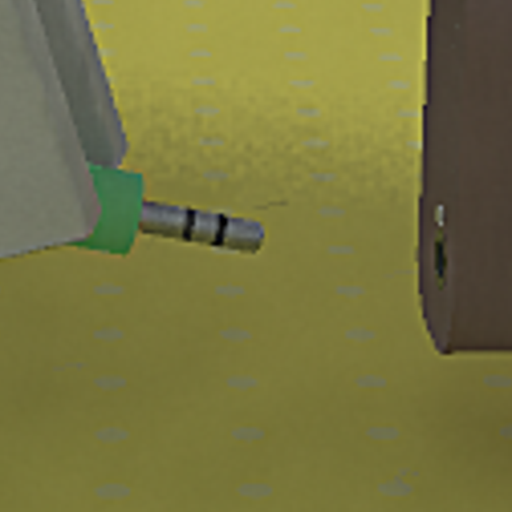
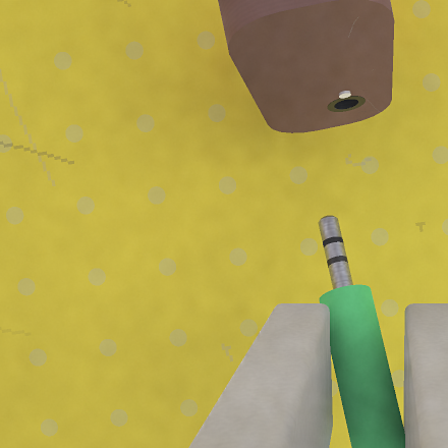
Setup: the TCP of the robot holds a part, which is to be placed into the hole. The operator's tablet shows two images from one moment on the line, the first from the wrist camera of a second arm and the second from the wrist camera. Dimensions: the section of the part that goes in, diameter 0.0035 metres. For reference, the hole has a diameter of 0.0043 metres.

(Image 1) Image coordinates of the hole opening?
(440, 258)
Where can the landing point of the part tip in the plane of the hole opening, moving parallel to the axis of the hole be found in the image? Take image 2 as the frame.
(305, 112)
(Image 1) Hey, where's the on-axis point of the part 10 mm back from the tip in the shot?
(169, 221)
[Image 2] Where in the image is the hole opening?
(346, 103)
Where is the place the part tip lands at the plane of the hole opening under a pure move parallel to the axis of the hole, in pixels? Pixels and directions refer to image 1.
(429, 235)
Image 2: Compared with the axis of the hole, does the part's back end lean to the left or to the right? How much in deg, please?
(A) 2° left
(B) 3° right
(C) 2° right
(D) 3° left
C
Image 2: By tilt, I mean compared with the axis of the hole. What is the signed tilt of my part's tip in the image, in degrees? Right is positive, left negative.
-2°
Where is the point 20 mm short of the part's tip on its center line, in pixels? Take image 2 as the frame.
(352, 328)
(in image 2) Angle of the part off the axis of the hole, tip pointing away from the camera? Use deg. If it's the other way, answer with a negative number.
13
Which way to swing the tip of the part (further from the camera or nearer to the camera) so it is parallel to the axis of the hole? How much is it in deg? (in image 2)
Nearer, 13°
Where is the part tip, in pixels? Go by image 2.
(327, 218)
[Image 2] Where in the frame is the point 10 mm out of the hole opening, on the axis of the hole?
(358, 161)
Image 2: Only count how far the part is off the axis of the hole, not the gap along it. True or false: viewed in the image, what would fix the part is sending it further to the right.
True
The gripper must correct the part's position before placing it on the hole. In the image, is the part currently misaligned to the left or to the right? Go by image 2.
To the left
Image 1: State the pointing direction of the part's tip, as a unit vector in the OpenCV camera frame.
[0.92, 0.17, 0.35]
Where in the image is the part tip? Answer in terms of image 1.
(260, 238)
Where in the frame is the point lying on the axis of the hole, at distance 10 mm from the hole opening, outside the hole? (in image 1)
(347, 260)
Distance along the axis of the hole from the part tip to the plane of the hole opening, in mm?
18 mm
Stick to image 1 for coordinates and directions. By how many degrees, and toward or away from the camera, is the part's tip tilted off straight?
6 degrees, away from the camera.
